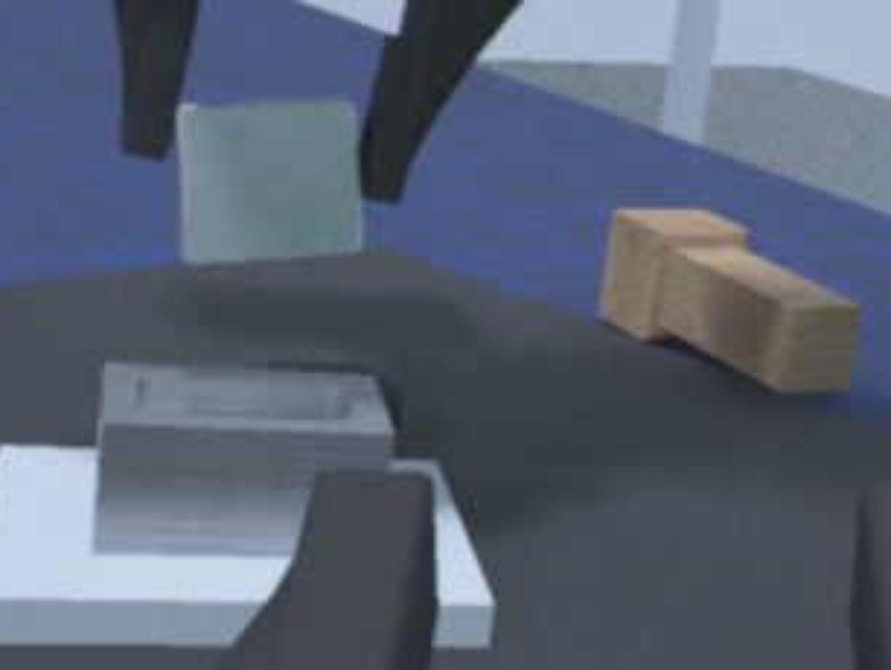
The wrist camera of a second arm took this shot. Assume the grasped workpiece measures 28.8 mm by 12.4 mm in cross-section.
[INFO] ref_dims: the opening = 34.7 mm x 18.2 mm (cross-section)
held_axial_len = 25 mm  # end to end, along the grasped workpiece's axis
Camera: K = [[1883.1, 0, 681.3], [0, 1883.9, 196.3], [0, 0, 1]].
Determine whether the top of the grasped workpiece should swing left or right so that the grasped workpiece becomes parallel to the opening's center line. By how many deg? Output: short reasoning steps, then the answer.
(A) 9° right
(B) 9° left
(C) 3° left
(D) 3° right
Lower end at (271, 254)
20 mm back along its center line: (264, 132)
If it were straight, that would be at (283, 135)
The difference has a component of 19.2 px left
At about 6.3 px/mm, that's 19.2 / 6.3 = 3.0 mm
Its top leans asin(3.0 / 20) = 9° that way, so its lower end points right
Answer: A

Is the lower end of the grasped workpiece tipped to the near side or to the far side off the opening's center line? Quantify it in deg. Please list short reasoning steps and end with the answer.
If it were straight, the grasped workpiece would be seen about 75° from end-on
It's seen about 84° from end-on
Its top leans 84 - 75 = 9° to the far side, so its lower end points to the near side
Answer: Near side, 9°

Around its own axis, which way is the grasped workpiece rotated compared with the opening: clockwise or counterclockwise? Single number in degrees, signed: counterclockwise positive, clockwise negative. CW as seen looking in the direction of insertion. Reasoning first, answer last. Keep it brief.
Across its lower end, its midline runs from (184, 260) to (356, 248)
Matched to the opening, that would run from (184, 260) to (356, 249)
So it's rolled about 2° counterclockwise
Answer: 2

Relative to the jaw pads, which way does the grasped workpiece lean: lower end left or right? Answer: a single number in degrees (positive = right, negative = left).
14

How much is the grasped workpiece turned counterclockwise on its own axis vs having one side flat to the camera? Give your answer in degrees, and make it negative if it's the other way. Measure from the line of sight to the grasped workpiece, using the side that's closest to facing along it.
6

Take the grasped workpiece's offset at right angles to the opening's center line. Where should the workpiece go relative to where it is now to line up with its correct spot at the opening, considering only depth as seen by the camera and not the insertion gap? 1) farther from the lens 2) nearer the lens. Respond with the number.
2

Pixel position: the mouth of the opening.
(246, 397)

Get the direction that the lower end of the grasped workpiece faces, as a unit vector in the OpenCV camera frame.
[0.04, 1.00, 0.08]

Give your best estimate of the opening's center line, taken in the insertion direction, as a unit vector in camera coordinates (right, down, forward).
[-0.14, 0.97, 0.21]

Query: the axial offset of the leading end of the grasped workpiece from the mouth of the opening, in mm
23.5 mm

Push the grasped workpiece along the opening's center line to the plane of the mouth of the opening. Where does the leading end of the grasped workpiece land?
(257, 390)
